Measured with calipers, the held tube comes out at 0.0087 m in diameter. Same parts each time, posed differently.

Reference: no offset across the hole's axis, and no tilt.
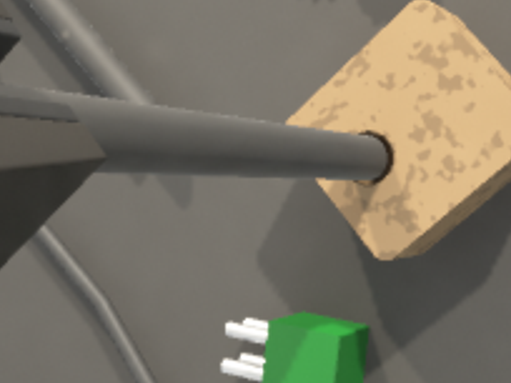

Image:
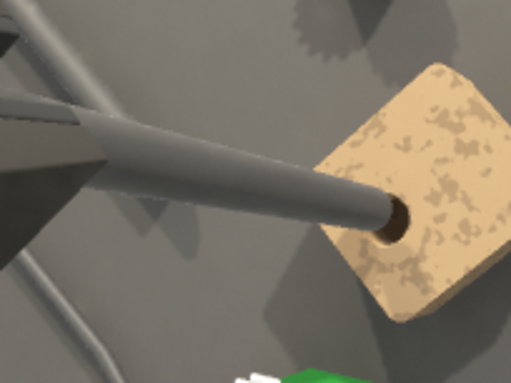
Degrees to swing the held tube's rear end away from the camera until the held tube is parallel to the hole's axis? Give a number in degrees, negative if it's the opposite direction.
-3
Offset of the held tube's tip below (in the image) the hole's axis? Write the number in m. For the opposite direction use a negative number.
-0.0020
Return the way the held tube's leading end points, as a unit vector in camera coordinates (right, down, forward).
[0.48, 0.12, 0.87]

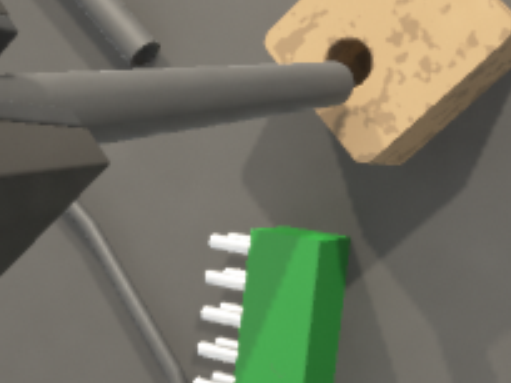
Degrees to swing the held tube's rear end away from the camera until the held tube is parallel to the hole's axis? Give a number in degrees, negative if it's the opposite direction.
5
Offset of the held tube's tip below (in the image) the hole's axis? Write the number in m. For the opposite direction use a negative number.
0.0045
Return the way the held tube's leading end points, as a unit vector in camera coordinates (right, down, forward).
[0.43, -0.11, 0.90]

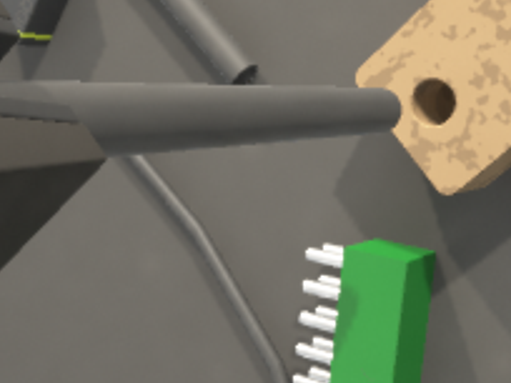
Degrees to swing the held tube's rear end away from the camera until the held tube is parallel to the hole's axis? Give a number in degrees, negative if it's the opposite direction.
4
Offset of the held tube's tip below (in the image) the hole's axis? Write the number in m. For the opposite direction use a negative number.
0.0014
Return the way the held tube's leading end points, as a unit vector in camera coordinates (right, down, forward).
[0.51, -0.06, 0.86]

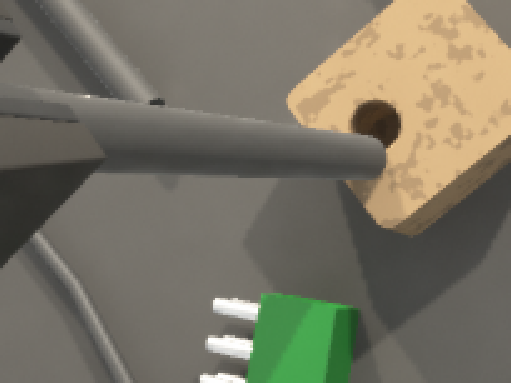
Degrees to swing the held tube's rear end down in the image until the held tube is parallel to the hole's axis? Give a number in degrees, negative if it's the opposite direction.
-7
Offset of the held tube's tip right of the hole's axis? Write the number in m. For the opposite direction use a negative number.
-0.0016
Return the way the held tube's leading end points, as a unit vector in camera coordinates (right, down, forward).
[0.48, 0.02, 0.88]

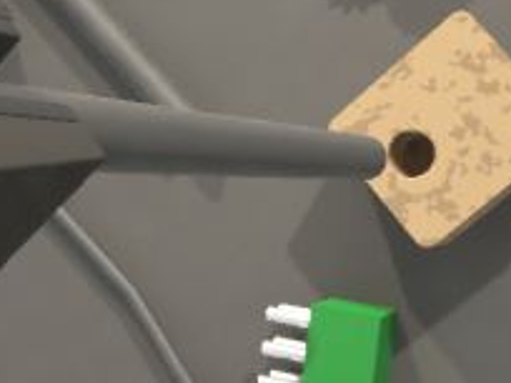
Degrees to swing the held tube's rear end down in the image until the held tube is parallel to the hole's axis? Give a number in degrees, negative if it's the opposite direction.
-1
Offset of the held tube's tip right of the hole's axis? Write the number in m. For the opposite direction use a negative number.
-0.0039
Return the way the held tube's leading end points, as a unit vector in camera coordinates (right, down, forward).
[0.48, 0.02, 0.88]

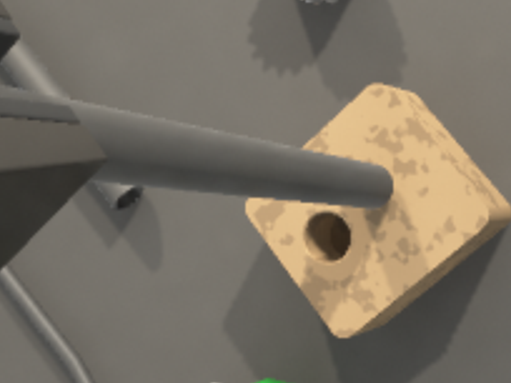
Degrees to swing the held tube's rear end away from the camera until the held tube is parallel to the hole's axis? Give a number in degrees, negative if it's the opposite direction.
0
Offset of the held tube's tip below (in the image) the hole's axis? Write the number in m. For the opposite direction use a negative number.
-0.0095
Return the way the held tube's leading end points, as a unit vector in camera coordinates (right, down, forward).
[0.49, 0.08, 0.87]

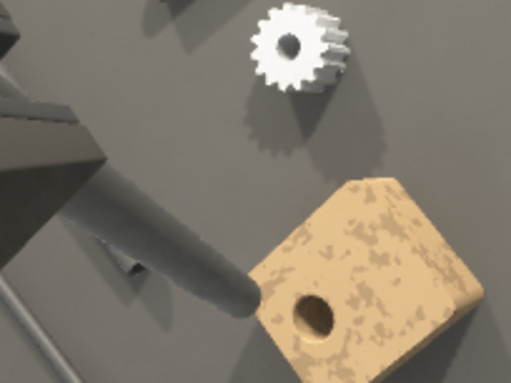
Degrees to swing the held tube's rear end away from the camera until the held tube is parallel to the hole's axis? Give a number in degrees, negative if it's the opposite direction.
23
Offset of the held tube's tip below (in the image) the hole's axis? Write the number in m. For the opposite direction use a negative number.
-0.0087
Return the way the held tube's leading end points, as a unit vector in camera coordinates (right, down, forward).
[0.24, 0.29, 0.93]
